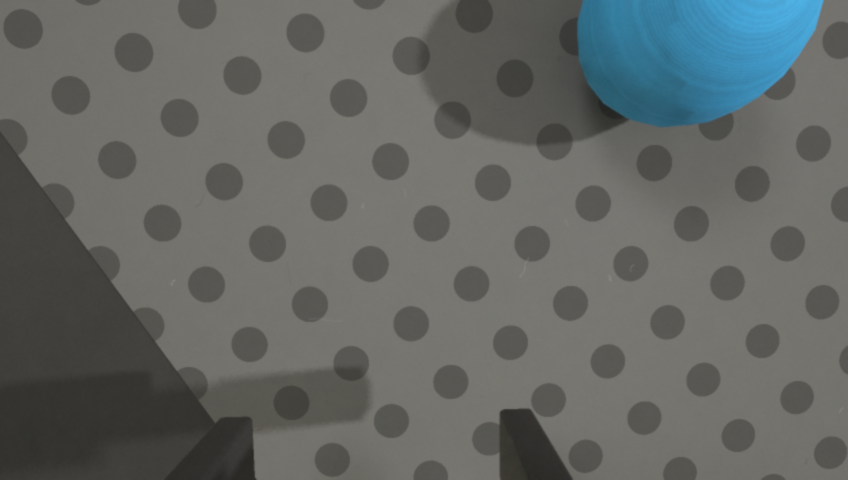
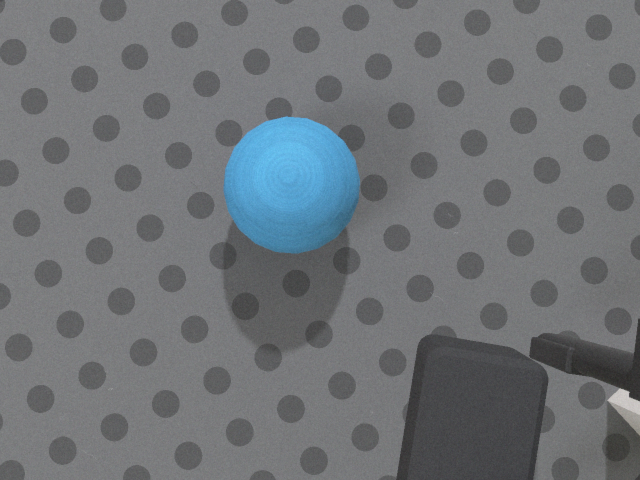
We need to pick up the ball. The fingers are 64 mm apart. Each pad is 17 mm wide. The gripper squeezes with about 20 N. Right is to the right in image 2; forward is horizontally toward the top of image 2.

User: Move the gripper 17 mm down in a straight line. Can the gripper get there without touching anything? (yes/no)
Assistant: yes
